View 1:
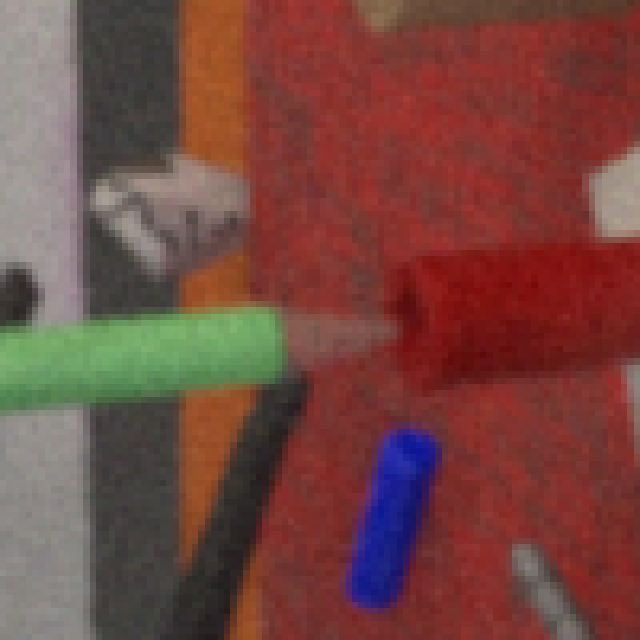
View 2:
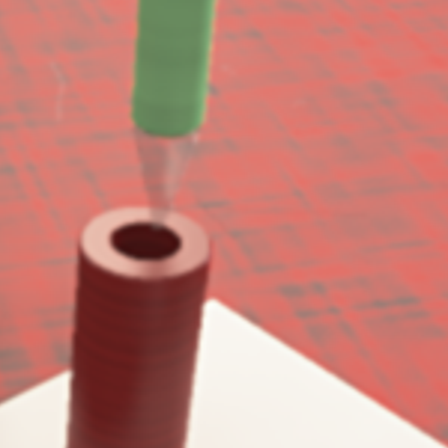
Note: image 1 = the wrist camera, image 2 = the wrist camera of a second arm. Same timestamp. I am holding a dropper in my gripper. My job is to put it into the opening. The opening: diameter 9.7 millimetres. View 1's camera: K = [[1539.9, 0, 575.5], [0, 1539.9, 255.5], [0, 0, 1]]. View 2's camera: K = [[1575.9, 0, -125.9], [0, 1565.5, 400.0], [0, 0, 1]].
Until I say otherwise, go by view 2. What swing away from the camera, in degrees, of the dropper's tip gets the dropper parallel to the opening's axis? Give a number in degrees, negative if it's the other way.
0

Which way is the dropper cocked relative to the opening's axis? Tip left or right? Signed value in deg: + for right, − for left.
1

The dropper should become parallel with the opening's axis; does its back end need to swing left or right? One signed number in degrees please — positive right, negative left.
1
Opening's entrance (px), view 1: [409, 326]
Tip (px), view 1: [397, 330]
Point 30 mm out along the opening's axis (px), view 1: [168, 355]
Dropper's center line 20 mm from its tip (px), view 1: [237, 348]
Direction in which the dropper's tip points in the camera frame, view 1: [0.89, -0.08, 0.44]
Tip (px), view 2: [158, 225]
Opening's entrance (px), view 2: [145, 241]
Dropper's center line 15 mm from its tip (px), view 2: [166, 124]
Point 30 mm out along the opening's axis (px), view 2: [165, 32]
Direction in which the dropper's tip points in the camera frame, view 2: [0.05, 0.78, 0.63]
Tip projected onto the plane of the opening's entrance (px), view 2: [157, 239]
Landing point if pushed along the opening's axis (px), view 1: [414, 328]
